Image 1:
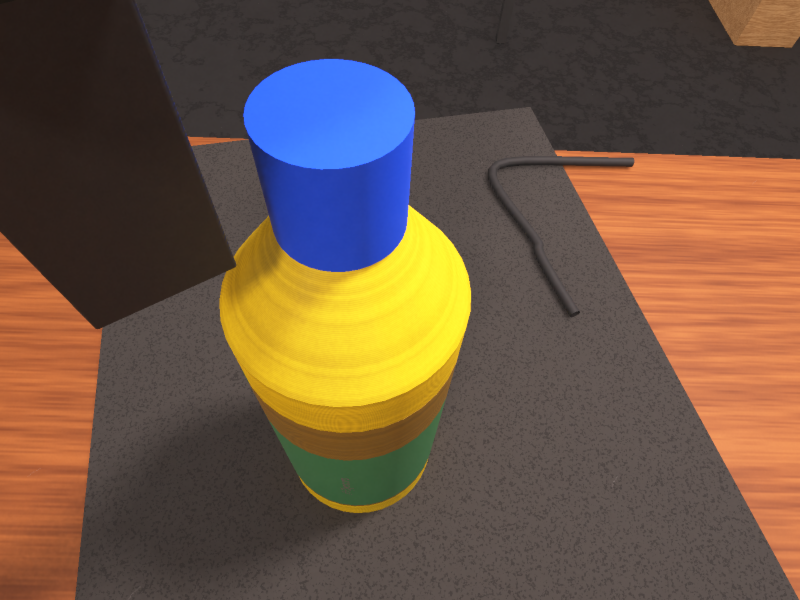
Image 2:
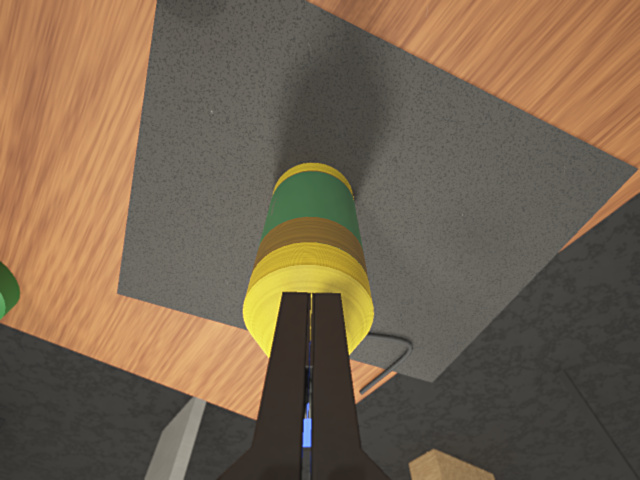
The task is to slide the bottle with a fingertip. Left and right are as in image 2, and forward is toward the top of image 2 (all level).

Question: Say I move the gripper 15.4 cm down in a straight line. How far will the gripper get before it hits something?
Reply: About 2.7 cm
